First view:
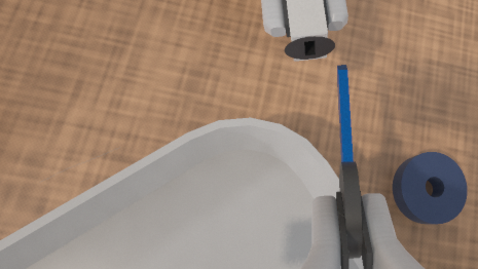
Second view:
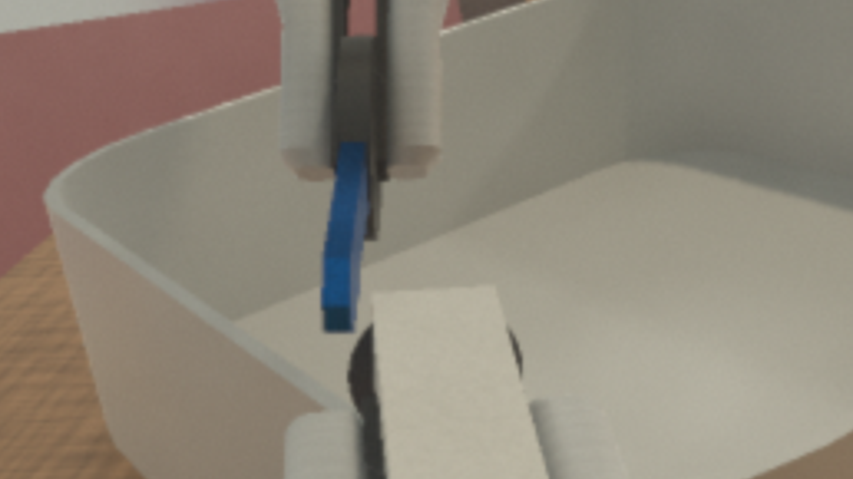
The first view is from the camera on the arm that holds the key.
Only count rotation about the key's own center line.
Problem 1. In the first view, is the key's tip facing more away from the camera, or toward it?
away
